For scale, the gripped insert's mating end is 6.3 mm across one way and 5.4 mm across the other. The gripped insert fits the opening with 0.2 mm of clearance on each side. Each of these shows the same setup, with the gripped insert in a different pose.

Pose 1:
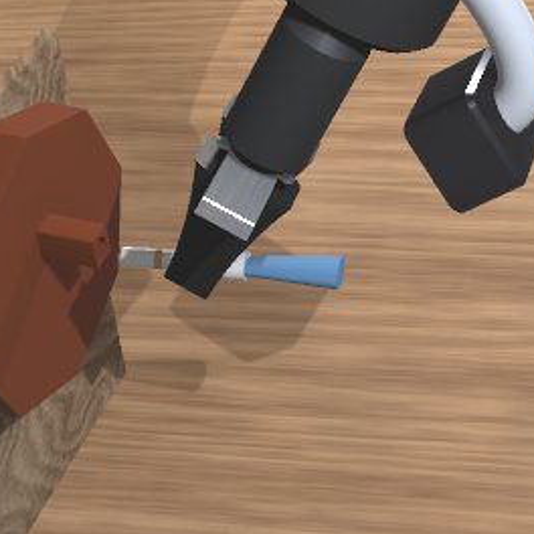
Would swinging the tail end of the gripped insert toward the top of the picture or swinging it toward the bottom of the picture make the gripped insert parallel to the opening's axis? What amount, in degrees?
Down, 7 degrees
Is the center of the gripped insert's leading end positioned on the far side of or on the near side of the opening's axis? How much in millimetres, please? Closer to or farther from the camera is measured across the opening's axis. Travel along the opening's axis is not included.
Far side, 2.1 mm
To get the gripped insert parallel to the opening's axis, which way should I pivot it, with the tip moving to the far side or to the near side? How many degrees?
Far side, 7 degrees
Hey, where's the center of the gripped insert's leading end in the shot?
x=123, y=257
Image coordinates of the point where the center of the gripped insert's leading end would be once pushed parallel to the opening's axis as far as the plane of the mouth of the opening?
x=103, y=253

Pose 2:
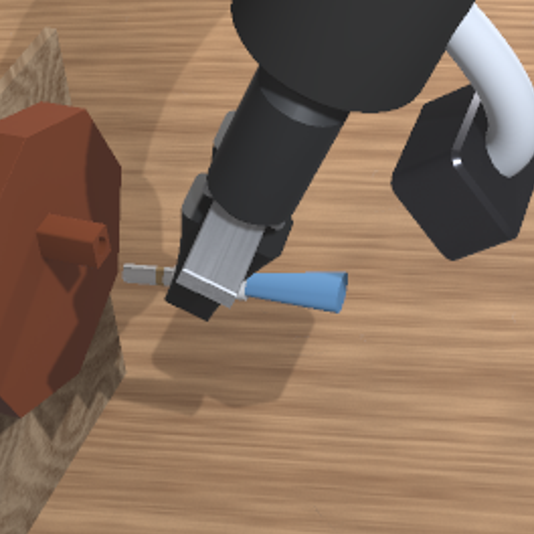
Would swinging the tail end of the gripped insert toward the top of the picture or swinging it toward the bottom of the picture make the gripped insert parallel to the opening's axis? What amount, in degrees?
Down, 6 degrees
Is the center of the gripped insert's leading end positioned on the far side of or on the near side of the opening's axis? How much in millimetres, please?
Near side, 0.6 mm
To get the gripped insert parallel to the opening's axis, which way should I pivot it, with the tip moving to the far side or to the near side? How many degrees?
Far side, 4 degrees
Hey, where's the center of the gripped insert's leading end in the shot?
x=125, y=273
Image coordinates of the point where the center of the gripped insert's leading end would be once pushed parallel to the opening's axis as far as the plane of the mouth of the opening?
x=96, y=267

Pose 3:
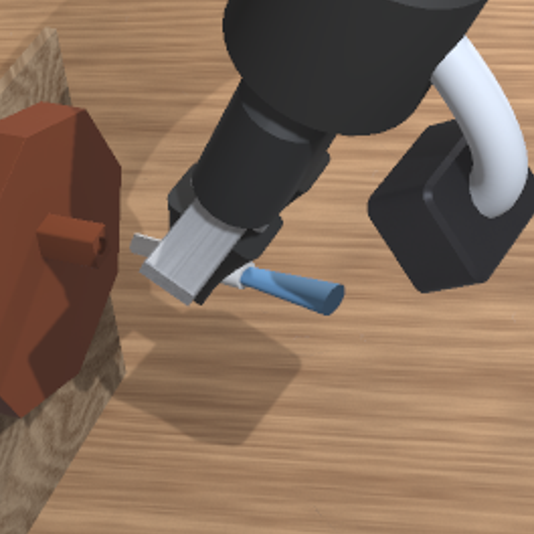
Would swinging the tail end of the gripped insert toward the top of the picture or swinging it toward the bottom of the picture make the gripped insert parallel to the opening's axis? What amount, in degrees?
Up, 4 degrees
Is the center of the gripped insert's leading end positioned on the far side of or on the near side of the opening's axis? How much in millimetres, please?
Far side, 1.2 mm
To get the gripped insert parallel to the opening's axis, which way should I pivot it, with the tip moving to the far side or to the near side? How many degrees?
Near side, 4 degrees
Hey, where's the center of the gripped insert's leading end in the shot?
x=134, y=244
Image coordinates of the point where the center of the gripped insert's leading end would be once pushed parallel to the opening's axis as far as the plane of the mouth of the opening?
x=105, y=238

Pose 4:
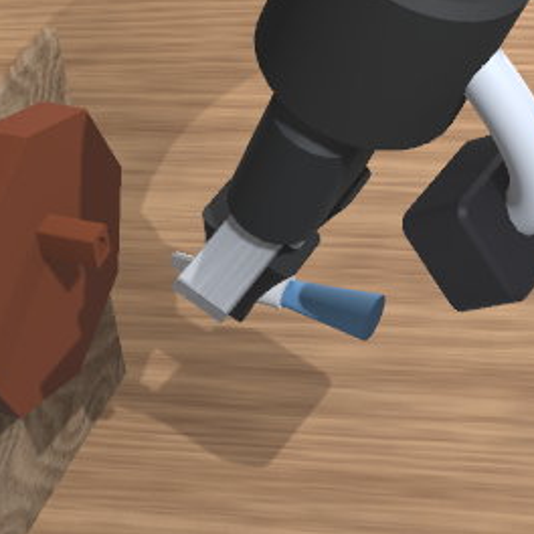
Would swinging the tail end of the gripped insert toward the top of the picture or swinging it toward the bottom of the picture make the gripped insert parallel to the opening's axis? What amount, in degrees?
Up, 4 degrees
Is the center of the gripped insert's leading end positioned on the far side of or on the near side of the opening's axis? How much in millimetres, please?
Far side, 2.0 mm
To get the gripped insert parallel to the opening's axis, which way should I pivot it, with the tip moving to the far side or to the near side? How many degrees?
Near side, 7 degrees
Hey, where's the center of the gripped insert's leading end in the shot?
x=175, y=260
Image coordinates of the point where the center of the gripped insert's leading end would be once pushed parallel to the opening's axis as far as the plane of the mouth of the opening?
x=104, y=246

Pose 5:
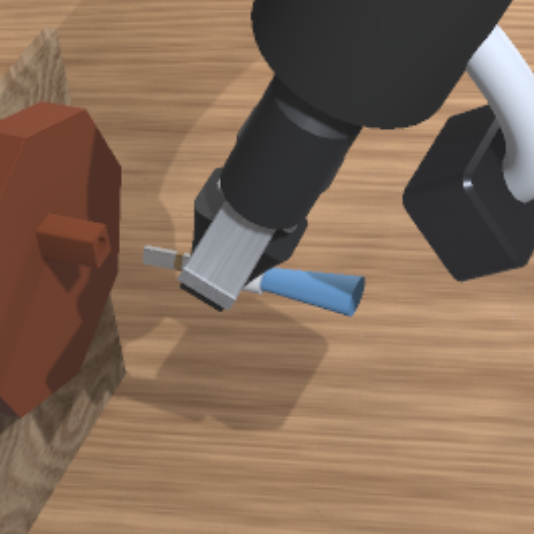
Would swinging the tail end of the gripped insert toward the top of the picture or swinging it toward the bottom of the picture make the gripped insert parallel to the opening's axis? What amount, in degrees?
0 degrees
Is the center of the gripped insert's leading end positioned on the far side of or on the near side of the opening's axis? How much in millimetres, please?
0.0 mm
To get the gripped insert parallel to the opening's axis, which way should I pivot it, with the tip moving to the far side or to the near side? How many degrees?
0 degrees
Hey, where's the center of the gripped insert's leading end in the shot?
x=146, y=255
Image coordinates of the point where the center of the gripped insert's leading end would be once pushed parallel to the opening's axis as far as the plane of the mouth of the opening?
x=101, y=246

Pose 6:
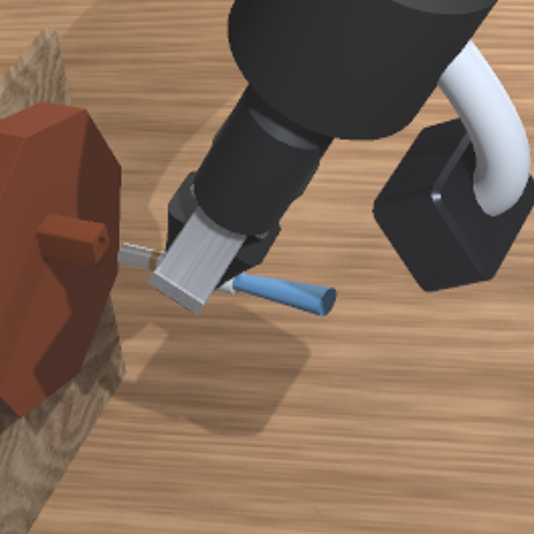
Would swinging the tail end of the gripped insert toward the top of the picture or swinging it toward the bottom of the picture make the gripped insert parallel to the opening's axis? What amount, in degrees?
Up, 2 degrees
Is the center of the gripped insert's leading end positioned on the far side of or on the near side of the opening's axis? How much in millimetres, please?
Far side, 1.4 mm
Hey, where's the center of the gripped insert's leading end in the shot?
x=121, y=254
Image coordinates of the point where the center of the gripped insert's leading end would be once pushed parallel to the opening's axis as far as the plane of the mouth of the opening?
x=102, y=250

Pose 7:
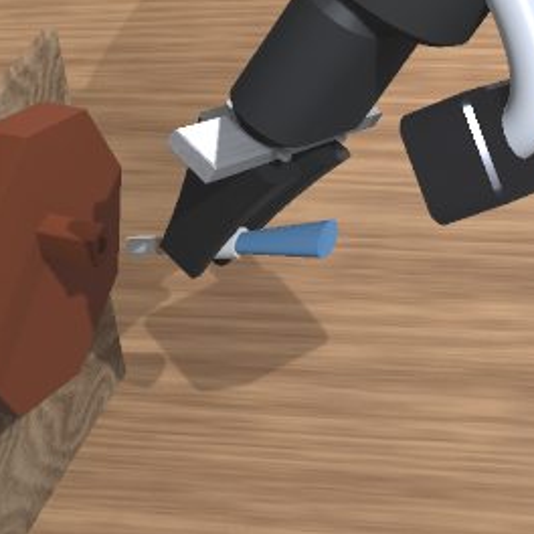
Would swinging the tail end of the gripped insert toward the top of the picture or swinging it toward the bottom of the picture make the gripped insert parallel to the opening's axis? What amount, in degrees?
Down, 11 degrees
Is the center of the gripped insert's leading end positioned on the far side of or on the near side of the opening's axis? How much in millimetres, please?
Near side, 1.4 mm
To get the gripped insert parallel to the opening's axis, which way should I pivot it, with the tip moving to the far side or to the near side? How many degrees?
Near side, 11 degrees
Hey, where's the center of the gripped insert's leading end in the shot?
x=130, y=247
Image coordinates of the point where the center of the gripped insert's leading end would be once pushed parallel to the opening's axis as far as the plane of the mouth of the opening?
x=100, y=241

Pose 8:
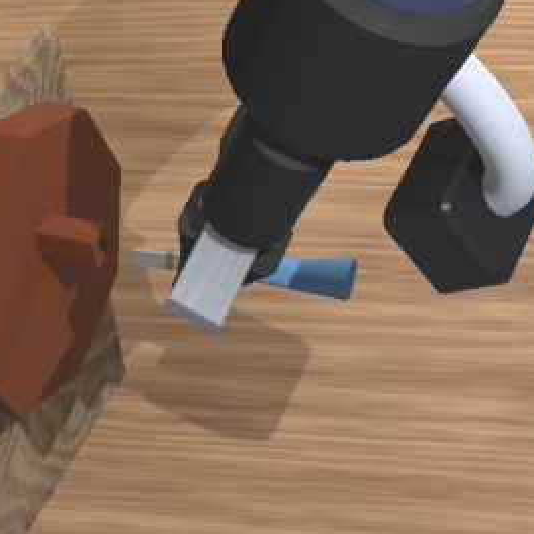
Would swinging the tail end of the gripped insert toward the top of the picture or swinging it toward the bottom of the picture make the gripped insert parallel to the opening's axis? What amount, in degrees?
Down, 5 degrees
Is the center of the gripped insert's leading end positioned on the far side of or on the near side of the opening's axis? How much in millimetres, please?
Far side, 0.9 mm
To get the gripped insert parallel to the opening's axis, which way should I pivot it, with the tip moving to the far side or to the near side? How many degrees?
Far side, 3 degrees
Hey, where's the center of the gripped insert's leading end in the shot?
x=135, y=257
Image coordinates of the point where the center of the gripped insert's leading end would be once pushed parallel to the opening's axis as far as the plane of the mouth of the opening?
x=102, y=250
